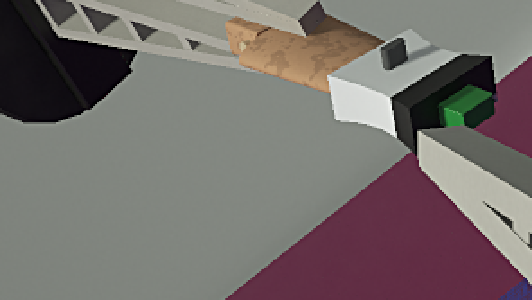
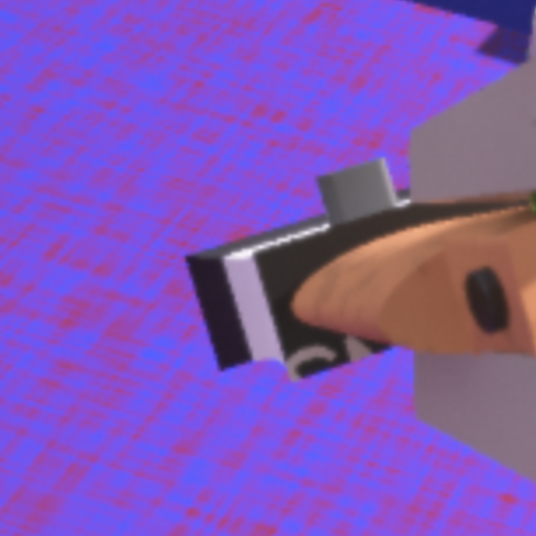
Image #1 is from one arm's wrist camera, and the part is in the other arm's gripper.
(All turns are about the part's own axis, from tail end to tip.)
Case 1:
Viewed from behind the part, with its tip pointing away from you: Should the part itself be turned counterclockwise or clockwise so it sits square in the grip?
clockwise
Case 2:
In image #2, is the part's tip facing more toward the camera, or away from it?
away
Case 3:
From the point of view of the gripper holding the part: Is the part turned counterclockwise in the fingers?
yes
